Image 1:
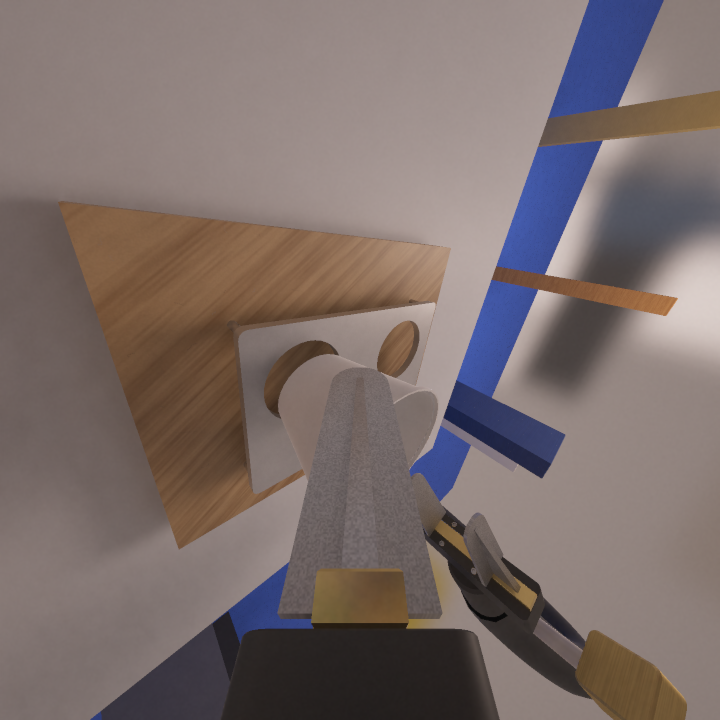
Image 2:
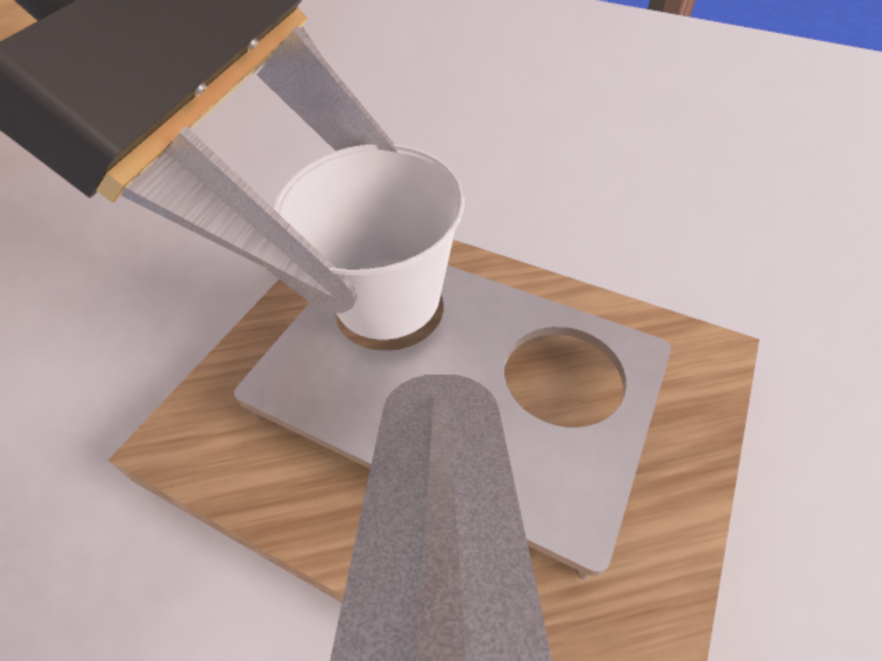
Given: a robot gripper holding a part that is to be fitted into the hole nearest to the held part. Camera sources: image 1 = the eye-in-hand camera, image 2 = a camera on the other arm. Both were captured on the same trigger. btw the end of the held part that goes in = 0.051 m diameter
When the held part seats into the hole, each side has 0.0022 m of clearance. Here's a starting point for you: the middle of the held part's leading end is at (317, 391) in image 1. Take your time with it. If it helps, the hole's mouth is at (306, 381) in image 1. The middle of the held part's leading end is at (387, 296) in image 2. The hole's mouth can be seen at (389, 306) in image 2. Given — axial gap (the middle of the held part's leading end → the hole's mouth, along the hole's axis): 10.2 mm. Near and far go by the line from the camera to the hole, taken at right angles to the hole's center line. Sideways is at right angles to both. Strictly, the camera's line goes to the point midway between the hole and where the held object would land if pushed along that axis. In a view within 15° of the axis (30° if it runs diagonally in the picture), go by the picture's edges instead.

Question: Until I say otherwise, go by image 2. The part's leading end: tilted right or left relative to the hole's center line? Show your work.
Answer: Leading end at (387, 296)
50 mm back along its center line: (371, 219)
If it were straight, that would be at (376, 216)
The difference has a component of 5.3 px left
At about 2.42 px/mm, that's 5.3 / 2.42 = 2.2 mm
Its back end leans asin(2.2 / 50) = 3° that way, so its leading end points right
Final answer: Right
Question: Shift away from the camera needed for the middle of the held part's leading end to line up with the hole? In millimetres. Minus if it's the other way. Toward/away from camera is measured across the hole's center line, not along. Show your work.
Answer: Image 2: leading end at (387, 296), hole at (389, 306)
Image 1: leading end at (317, 391), hole at (306, 381)
Let g be the gap along the axis, d the offset away from image 2's camera, and s the offset to the right in image 2
s ≈ -0.3 mm
In image 2 it looks 4.9 mm out along the axis: 0.66 g + 0.75 d = 4.9
In image 1 it looks 9.0 mm out along the axis: 0.71 g - 0.71 d + 0.07 s = 9.0
Solving: g = 10.2 mm, d = -2.5 mm
Final answer: 2.5
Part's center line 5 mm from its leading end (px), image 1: (322, 396)
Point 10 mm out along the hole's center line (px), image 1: (315, 389)
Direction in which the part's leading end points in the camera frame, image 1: [-0.65, -0.45, 0.61]
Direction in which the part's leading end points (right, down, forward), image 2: [0.05, 0.59, 0.81]
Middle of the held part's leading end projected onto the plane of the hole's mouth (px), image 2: (389, 310)
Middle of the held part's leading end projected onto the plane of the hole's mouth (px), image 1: (308, 384)
